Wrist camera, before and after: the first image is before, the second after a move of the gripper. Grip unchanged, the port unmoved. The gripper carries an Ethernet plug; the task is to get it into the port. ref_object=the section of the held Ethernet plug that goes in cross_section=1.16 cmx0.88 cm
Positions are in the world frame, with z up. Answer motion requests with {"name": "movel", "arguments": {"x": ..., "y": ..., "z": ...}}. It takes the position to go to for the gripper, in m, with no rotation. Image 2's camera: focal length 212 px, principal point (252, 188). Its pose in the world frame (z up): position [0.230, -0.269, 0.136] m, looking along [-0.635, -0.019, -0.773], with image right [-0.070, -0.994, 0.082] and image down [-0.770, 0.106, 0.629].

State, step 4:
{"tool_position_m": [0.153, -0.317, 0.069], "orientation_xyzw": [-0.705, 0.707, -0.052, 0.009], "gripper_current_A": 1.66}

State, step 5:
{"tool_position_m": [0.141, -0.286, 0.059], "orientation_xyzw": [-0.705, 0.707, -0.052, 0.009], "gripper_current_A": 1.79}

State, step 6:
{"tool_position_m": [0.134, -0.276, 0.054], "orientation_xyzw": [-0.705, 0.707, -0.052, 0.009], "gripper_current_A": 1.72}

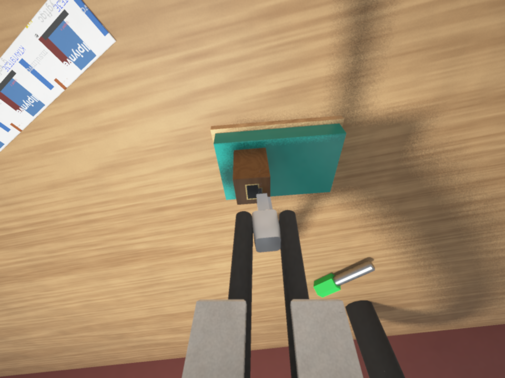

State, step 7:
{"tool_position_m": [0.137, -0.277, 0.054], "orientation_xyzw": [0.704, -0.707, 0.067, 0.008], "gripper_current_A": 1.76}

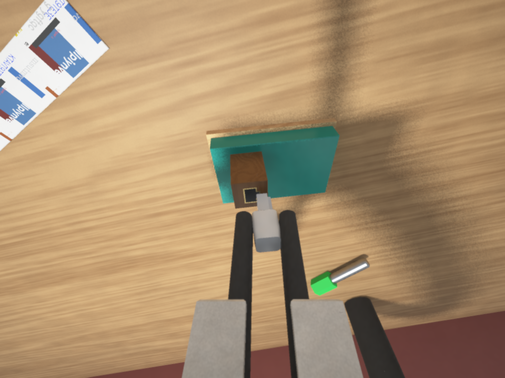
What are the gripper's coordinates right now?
[0.137, -0.277, 0.054]
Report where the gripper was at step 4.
[0.153, -0.317, 0.069]
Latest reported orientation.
[0.704, -0.707, 0.067, 0.008]
